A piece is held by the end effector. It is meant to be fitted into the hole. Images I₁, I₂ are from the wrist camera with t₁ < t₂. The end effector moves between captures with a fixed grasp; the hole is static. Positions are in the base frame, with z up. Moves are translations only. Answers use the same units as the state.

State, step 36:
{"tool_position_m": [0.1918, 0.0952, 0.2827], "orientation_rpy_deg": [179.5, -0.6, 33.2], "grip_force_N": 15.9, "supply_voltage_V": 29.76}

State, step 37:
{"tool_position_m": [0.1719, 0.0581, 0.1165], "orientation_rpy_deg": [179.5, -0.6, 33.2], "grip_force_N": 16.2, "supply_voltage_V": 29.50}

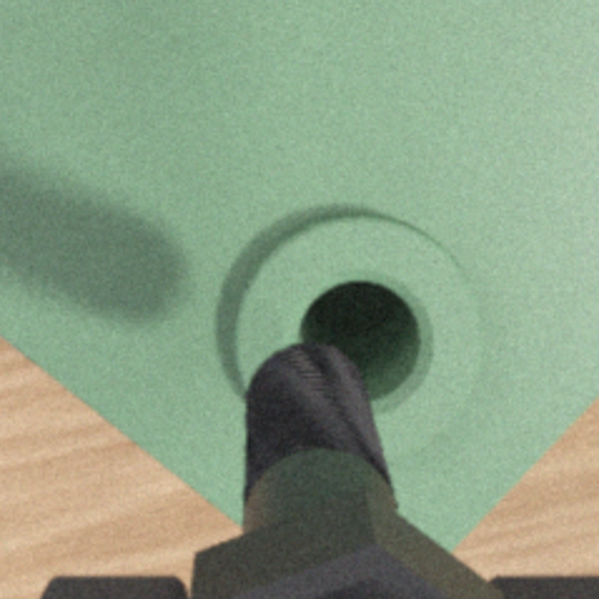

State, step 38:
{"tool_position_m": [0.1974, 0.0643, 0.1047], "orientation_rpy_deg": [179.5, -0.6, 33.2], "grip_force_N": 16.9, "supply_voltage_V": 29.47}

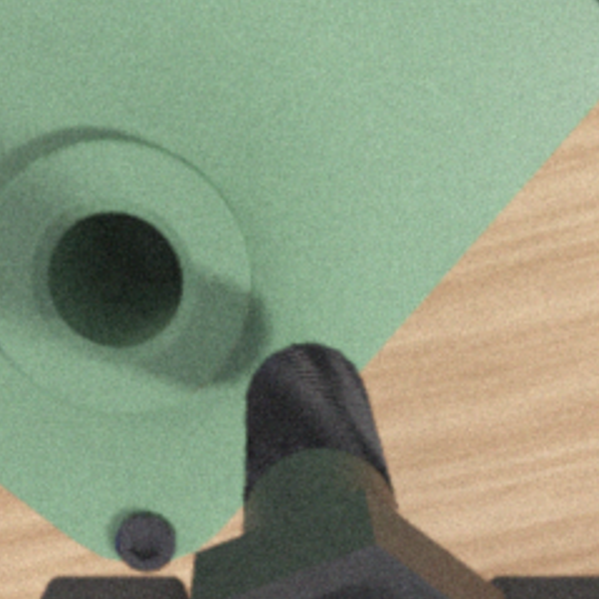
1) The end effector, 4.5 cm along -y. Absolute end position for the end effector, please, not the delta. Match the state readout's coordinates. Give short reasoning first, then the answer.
Now at [0.1974, 0.0643, 0.1047]
Move by [0.0000, -0.0450, 0.0000]
x: 0.1974 + 0.0000 = 0.1974
y: 0.0643 - 0.0450 = 0.0193
z: 0.1047 + 0.0000 = 0.1047
Answer: [0.1974, 0.0193, 0.1047]
